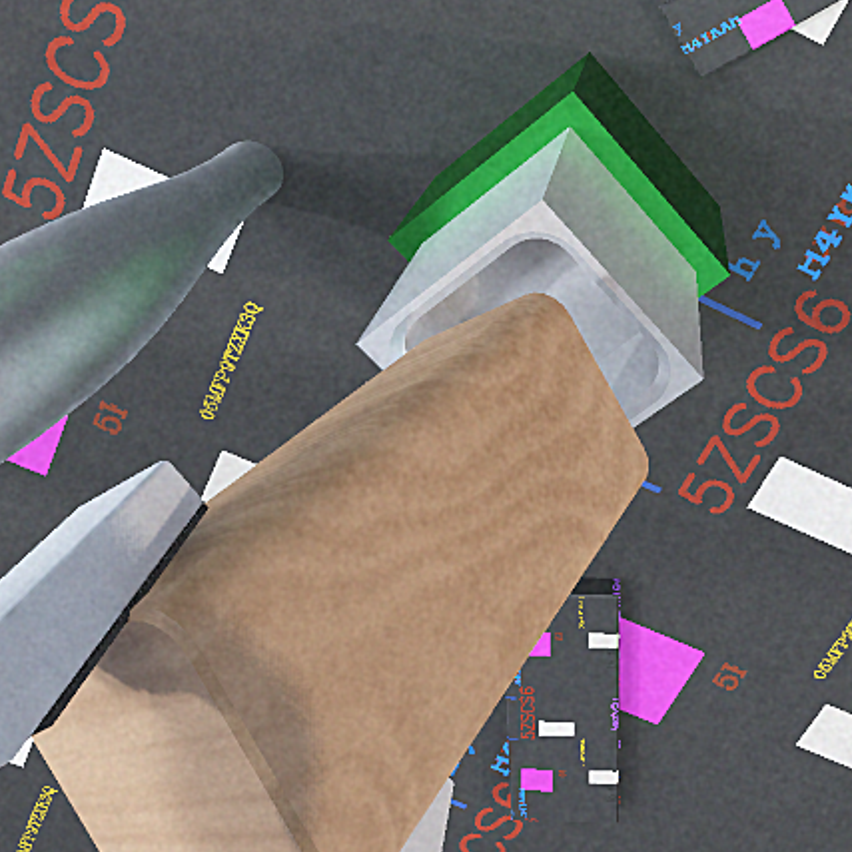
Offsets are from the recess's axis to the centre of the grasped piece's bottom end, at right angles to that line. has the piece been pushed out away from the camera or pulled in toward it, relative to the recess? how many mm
pulled in toward the camera, 2.8 mm
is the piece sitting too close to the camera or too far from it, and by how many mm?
too close to the camera, 2.8 mm
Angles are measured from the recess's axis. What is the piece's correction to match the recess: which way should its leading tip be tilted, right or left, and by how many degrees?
Left, 21 degrees
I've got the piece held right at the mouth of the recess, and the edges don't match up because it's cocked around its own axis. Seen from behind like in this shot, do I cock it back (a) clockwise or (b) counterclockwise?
b
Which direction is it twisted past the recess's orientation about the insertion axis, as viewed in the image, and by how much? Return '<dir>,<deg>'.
clockwise,8
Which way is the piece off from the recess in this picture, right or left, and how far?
Right, 1.5 mm
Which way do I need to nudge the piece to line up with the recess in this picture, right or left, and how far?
Left, 1.5 mm
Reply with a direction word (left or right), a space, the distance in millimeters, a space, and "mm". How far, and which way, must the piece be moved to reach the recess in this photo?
left 1.5 mm
